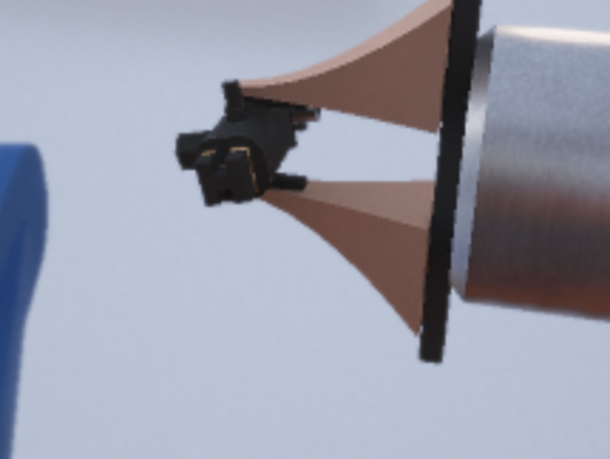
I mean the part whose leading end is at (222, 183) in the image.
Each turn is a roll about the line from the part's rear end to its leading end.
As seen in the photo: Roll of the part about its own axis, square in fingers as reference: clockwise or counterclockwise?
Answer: Counterclockwise

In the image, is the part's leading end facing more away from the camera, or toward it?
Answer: Toward
